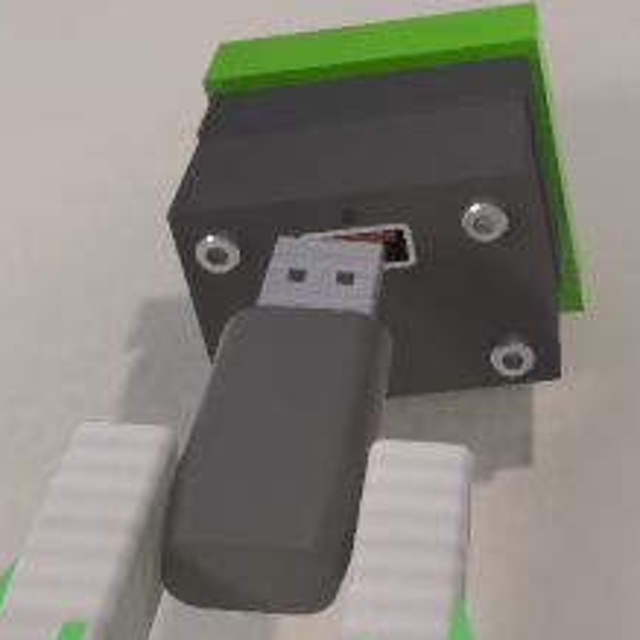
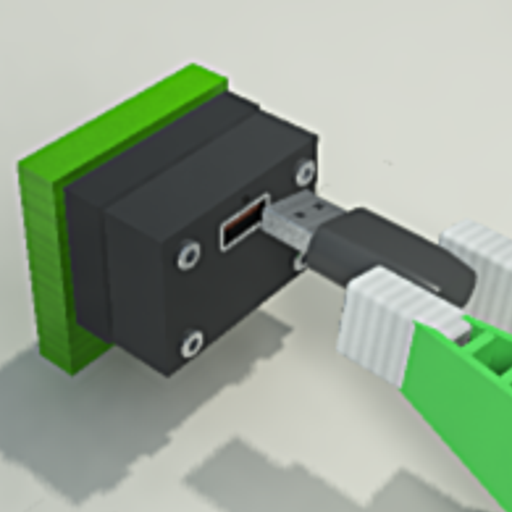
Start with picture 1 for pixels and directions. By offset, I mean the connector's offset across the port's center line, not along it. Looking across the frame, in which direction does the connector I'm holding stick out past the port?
To the left.
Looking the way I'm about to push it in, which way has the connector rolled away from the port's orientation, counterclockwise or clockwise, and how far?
Clockwise, 11°.
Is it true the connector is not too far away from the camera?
Yes
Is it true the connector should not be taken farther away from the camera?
No
